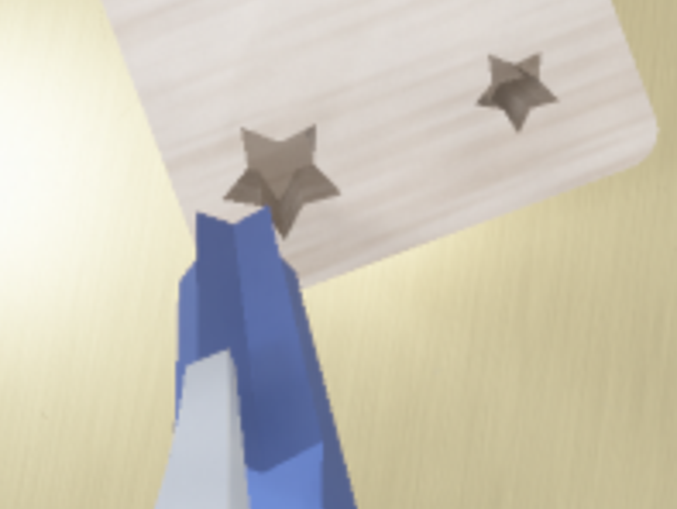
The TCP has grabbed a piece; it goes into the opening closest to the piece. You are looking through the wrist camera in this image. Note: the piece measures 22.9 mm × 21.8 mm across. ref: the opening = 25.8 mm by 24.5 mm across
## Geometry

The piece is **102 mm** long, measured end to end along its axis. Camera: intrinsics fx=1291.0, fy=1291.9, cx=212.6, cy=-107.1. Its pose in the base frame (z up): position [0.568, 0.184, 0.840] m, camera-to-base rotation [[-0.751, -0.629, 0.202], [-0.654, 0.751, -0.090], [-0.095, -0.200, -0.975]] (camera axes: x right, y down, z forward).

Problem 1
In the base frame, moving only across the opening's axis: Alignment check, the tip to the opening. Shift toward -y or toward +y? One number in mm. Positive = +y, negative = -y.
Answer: -14

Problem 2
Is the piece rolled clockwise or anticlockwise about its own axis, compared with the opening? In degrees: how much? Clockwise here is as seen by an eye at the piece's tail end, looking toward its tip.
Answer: 2 deg anticlockwise

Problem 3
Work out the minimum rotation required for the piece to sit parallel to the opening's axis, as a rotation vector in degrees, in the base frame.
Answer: [0, 2, 0]

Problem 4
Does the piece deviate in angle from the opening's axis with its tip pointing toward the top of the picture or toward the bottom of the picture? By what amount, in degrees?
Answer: 1 deg up

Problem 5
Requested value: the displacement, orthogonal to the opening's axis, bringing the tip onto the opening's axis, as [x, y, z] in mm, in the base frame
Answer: [-0.5, -14.3, 1.5]

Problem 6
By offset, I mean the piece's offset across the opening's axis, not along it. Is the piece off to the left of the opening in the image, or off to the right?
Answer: It's off to the left.

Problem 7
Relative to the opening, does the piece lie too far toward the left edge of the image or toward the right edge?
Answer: It lies too far toward the left edge.

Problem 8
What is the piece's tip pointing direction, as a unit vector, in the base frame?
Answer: [0.23, -0.10, -0.97]

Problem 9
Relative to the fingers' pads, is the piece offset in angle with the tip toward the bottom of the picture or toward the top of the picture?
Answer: up

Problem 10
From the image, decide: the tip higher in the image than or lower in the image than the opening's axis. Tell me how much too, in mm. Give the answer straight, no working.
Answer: 11 mm lower

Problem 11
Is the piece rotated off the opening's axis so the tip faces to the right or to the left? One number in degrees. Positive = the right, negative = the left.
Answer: -2

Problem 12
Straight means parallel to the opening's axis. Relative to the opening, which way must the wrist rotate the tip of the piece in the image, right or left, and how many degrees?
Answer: Right, 2 degrees

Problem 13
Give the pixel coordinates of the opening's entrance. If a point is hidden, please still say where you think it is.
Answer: (281, 177)

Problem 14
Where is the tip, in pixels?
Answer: (235, 257)

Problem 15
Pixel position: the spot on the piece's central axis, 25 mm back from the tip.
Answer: (240, 301)

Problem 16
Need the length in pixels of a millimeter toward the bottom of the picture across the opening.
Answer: 4.8

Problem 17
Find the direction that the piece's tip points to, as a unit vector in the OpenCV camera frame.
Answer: [-0.02, -0.02, 1.00]

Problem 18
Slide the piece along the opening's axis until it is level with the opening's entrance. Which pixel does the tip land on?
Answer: (235, 228)

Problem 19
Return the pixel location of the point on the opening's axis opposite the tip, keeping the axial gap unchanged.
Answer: (285, 202)

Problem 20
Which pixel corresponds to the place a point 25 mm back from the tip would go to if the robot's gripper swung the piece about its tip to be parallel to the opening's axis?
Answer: (235, 298)

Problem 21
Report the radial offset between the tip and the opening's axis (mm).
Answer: 14
